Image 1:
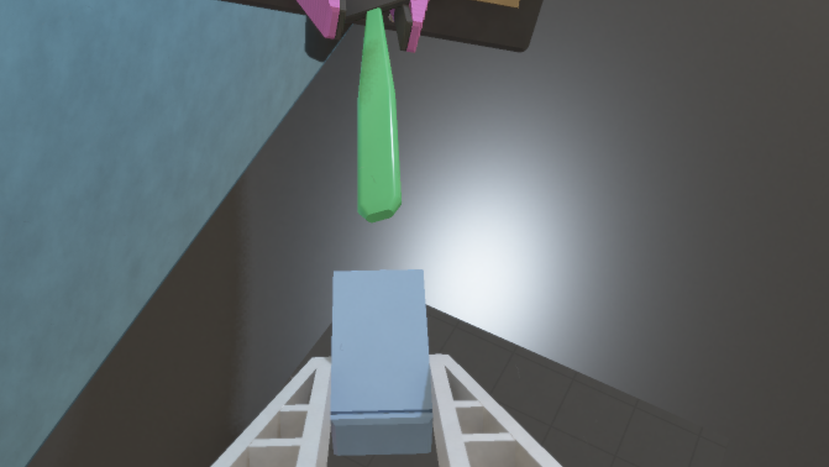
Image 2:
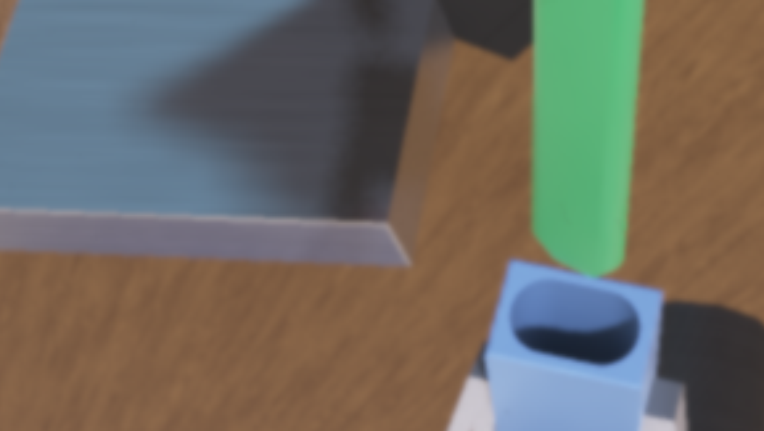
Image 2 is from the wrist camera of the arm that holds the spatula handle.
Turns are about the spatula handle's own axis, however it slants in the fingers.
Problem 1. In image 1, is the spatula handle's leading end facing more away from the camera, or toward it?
Toward

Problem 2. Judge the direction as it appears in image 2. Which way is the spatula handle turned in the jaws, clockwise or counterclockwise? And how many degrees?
30.0° clockwise

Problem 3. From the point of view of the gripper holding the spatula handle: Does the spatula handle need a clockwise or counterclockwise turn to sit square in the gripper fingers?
Counterclockwise
